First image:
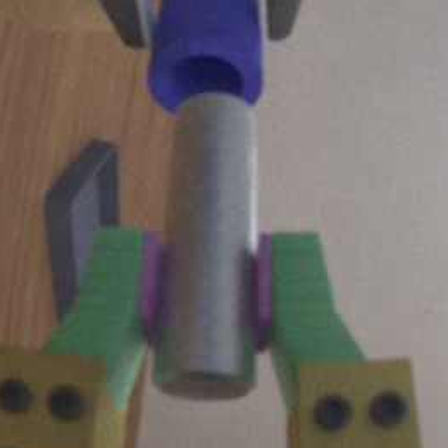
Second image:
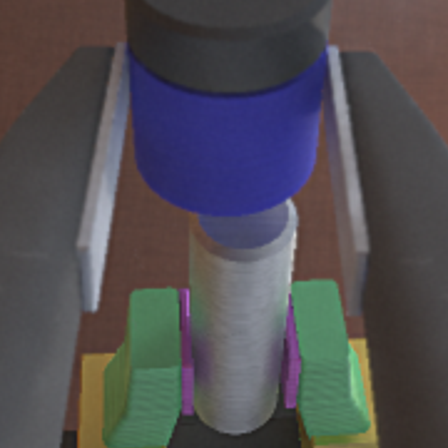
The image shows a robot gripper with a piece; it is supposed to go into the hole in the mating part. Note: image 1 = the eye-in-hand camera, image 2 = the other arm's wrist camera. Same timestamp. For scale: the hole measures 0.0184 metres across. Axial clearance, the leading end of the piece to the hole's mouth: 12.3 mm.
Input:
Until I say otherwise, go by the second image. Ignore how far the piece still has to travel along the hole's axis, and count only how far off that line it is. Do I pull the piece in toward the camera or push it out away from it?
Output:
Push it out away from the camera, 2.1 mm.
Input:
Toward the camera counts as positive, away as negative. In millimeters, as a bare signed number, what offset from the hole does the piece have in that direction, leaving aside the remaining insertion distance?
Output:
2.1
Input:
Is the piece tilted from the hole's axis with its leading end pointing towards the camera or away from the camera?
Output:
Towards
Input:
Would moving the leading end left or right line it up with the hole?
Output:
Left
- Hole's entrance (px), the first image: (204, 83)
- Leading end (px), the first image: (215, 114)
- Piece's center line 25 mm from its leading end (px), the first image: (210, 213)
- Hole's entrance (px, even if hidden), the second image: (225, 147)
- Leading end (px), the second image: (243, 212)
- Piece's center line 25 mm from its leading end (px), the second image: (239, 299)
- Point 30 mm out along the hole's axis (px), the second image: (222, 270)
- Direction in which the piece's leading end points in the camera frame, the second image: [0.02, -0.70, -0.71]
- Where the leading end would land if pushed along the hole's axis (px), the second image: (245, 158)
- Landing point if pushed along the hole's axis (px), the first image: (216, 76)
